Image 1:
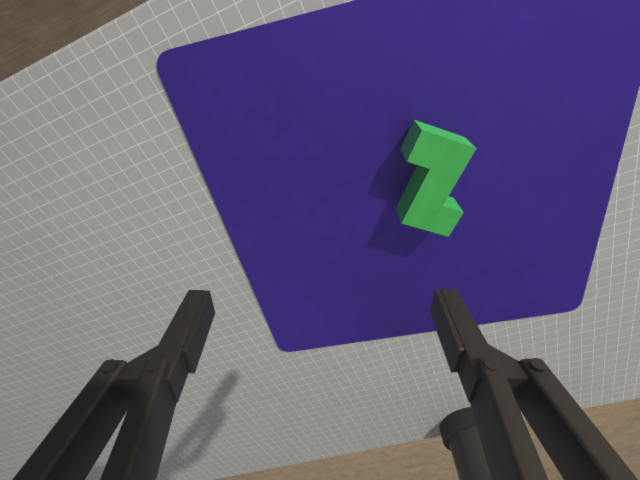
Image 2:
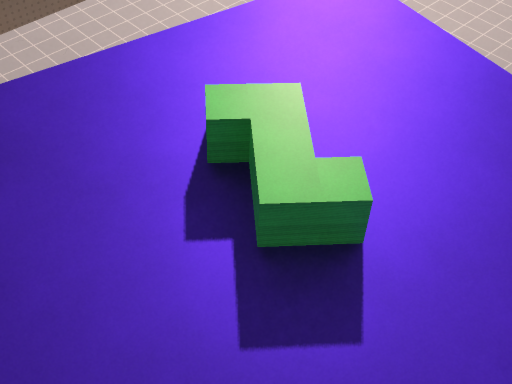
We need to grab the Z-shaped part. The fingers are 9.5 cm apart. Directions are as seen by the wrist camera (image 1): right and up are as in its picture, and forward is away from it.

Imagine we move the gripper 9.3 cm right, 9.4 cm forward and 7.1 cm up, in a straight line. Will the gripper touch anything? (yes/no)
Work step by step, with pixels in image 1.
Path of the gripper's tip: (322, 301) to (454, 176)
Height above the table: 14.7 cm to 3.0 cm
Nothing is in the way.
Answer: no
